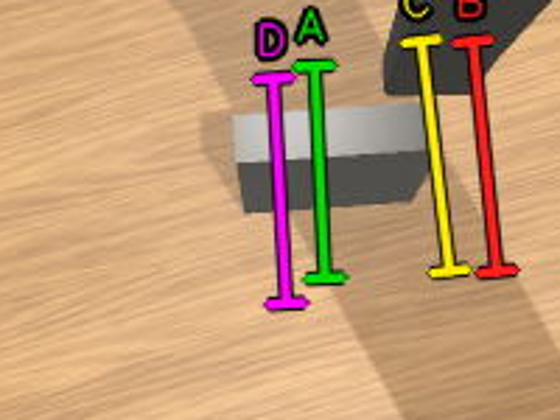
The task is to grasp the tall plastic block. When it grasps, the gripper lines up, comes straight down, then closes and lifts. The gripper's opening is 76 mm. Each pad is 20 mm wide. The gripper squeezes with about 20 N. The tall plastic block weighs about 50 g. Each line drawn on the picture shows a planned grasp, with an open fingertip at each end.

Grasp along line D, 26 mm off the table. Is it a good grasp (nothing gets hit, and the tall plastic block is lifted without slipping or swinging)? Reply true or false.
true
